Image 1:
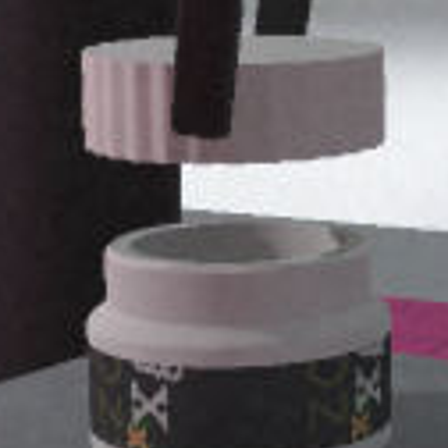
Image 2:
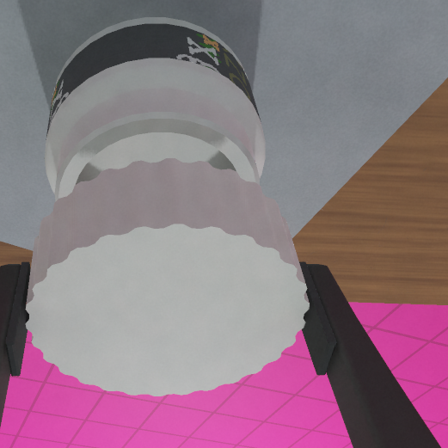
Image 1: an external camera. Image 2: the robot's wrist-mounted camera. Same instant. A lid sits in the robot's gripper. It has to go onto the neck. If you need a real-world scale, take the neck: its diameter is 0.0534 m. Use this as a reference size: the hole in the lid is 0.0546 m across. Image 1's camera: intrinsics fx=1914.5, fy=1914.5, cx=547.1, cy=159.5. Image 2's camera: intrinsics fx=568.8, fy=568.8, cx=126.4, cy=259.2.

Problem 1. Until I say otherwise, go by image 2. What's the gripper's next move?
It's lined up and straight, so guide it straight on.

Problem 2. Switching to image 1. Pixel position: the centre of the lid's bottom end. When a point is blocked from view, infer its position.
[236, 141]

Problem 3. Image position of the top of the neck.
[239, 241]

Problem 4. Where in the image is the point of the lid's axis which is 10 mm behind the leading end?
[235, 92]

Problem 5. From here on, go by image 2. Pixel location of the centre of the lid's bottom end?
[161, 260]

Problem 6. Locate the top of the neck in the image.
[157, 202]

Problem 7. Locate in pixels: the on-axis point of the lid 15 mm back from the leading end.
[165, 311]

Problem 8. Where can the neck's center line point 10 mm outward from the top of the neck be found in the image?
[159, 229]

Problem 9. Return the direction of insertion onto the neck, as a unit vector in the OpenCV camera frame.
[-0.01, -0.73, 0.68]

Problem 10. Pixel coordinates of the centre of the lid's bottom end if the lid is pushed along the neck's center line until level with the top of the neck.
[157, 202]

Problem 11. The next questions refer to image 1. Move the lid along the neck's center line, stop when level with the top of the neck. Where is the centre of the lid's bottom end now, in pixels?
[238, 241]

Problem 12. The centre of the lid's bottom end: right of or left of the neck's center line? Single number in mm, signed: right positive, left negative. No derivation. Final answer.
-0.1
